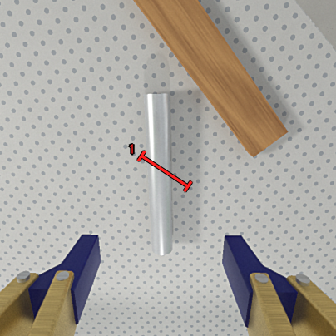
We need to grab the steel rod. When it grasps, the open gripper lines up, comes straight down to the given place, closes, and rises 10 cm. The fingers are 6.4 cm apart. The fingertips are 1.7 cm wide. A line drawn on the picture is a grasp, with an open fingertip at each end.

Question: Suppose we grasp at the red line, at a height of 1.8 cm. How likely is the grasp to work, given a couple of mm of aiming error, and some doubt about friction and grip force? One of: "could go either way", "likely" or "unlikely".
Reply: unlikely
